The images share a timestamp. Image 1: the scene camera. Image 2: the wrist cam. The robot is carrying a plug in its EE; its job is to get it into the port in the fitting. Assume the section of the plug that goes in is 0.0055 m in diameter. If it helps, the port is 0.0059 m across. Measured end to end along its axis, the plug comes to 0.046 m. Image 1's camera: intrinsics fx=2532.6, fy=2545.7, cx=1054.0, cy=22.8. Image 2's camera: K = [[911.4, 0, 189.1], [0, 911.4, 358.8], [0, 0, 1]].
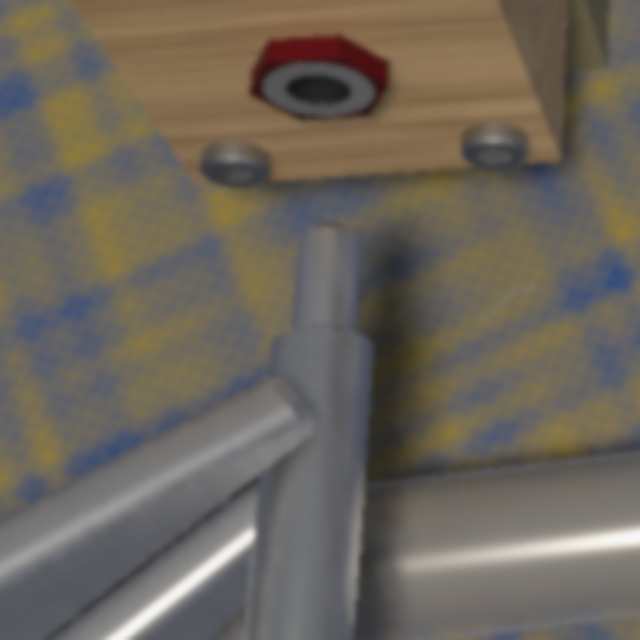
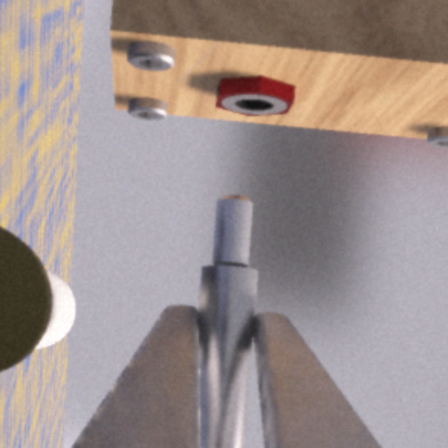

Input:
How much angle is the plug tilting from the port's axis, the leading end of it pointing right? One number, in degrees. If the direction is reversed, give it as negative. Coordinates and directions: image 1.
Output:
0
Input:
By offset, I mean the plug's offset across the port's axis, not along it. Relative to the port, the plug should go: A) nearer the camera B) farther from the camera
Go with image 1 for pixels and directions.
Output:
A
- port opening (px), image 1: (318, 89)
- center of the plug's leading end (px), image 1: (332, 232)
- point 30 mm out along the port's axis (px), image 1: (291, 397)
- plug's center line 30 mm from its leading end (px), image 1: (305, 558)
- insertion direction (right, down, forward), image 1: [-0.07, -0.86, 0.51]
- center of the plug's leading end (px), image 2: (235, 197)
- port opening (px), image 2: (254, 104)
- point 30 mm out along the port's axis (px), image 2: (239, 303)
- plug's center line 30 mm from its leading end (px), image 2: (220, 394)
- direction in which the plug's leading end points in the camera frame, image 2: [0.08, -1.00, 0.01]
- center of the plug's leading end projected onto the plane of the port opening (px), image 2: (242, 107)
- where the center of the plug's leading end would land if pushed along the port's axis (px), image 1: (343, 97)
